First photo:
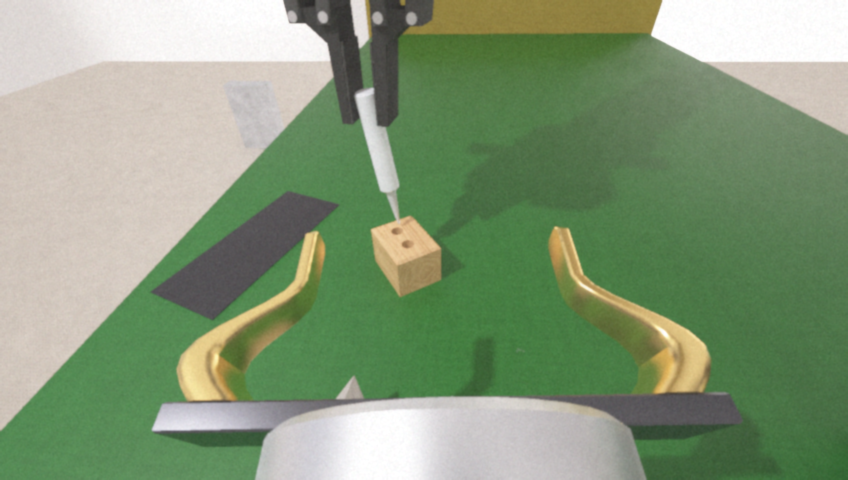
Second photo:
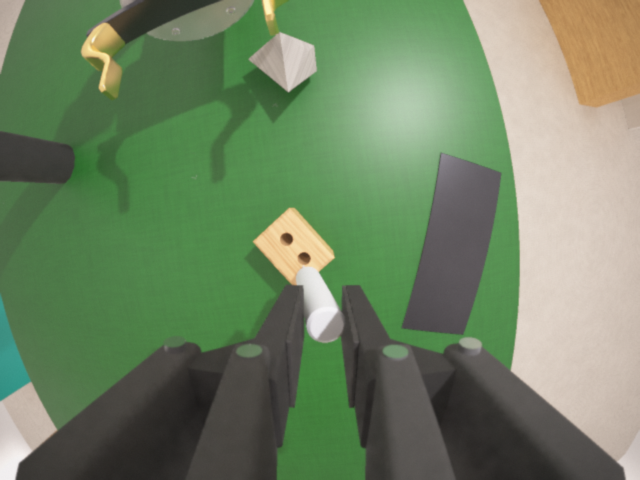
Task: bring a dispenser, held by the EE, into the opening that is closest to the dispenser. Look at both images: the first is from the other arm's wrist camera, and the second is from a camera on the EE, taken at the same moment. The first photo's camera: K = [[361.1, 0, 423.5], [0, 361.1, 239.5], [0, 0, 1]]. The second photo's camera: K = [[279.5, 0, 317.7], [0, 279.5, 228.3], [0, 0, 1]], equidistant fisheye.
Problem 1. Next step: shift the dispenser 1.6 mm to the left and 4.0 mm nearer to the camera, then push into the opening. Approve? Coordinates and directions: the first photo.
No. Tilt the dispenser's tail end 8° to the right and 3° nearer to the camera, pivoting on its tip. Then make that move, and guide it straight in.
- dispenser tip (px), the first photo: [398, 223]
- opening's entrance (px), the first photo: [397, 230]
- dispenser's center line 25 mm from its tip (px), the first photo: [390, 190]
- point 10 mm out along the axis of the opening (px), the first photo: [396, 218]
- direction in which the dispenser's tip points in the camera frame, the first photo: [0.17, 0.78, 0.60]
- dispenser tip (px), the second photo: [303, 266]
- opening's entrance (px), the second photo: [304, 258]
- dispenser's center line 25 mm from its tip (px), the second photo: [307, 277]
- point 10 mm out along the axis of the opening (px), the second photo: [302, 261]
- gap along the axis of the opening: 3.2 mm
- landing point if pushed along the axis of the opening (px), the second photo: [303, 265]
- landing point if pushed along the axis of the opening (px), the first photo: [399, 227]
